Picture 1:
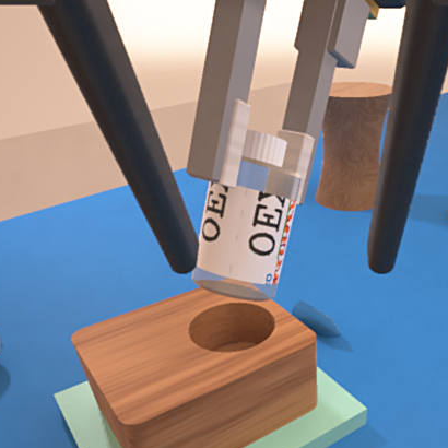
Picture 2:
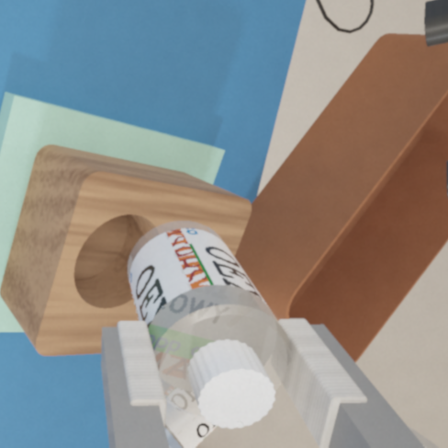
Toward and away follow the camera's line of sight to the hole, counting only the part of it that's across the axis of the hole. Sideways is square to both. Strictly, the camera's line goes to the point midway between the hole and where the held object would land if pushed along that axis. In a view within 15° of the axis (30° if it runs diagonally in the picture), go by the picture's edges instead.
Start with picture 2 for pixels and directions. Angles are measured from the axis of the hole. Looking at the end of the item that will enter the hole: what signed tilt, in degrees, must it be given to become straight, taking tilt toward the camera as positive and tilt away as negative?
20°
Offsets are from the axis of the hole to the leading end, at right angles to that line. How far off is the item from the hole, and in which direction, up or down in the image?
14.4 mm up
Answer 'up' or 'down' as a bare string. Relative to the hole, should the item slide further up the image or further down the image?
down
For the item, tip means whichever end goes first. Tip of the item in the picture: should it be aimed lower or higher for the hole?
lower
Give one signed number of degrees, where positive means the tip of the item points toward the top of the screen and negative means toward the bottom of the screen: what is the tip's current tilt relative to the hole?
17
